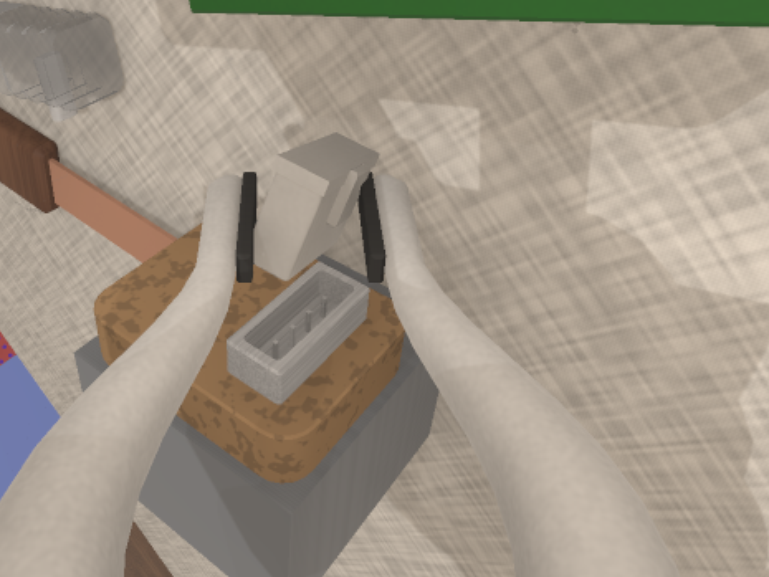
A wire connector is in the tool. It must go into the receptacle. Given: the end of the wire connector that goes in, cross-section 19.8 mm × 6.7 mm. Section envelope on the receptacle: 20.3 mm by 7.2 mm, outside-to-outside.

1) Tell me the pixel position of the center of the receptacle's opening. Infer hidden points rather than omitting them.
(301, 312)
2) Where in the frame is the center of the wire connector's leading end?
(293, 249)
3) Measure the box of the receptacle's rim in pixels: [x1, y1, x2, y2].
[241, 269, 356, 361]
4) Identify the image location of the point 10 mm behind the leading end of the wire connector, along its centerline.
(320, 185)
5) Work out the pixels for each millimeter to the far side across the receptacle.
4.6
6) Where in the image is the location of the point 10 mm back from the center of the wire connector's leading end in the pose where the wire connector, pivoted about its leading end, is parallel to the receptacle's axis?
(295, 190)
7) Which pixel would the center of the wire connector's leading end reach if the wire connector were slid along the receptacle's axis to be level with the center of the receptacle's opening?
(290, 336)
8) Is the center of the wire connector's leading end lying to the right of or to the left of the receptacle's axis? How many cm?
0.2 cm left
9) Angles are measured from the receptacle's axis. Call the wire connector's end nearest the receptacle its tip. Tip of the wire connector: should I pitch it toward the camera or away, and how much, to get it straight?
Away, 15°
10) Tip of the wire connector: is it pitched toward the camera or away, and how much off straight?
Toward, 15°
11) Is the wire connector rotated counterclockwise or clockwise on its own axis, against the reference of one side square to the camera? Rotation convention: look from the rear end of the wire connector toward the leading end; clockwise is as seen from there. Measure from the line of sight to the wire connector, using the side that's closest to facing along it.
Clockwise
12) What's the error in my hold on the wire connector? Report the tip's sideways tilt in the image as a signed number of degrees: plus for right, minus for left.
-19°
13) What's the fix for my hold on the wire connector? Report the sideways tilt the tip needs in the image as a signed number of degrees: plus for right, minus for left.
19°
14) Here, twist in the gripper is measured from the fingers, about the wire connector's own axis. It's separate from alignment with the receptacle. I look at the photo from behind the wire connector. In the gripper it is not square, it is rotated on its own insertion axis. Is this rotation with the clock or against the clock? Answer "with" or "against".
with
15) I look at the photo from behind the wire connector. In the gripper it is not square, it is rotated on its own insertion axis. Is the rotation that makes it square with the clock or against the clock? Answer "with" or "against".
against
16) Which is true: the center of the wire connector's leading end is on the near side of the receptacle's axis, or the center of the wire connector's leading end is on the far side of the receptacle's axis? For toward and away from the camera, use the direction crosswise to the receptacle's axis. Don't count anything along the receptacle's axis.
Near side
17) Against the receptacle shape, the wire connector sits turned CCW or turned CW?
CCW
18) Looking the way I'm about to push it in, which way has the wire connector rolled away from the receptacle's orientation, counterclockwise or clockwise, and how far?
Counterclockwise, 11°.
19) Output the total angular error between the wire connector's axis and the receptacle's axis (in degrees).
24
